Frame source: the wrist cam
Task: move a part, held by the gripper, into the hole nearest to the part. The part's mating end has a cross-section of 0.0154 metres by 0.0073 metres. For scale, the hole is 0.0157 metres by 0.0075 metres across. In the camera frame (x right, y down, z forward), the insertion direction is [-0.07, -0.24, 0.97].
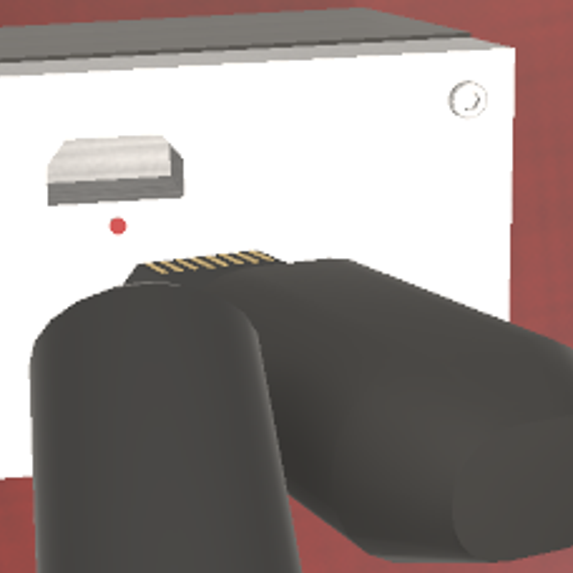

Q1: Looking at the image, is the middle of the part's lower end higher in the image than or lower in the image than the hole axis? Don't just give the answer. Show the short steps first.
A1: Leading end at [197, 299], hole at [115, 169]
Gap along the axis ≈ 46.3 mm
Pushed straight in, it lands at [143, 192]
Its miss has a component of 23.2 px down in the image
Scale that way ≈ 8.63 px/mm
Offset = 23.2 / 8.63 = 2.7 mm
So: lower

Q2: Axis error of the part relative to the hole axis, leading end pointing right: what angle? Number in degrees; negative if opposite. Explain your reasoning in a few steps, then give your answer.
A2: Leading end at [197, 299]
30 mm back along its center line: [407, 414]
If it were straight, that would be at [262, 430]
The difference has a component of 150.4 px right
At about 16.14 px/mm, that's 150.4 / 16.14 = 9.3 mm
Its tail end leans asin(9.3 / 30) = 18° that way, so its leading end points left
So: -18

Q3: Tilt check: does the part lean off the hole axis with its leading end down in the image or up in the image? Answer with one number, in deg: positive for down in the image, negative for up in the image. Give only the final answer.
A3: 0
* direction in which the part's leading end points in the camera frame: [-0.37, -0.21, 0.90]
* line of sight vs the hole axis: 11°
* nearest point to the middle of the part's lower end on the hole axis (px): [157, 267]
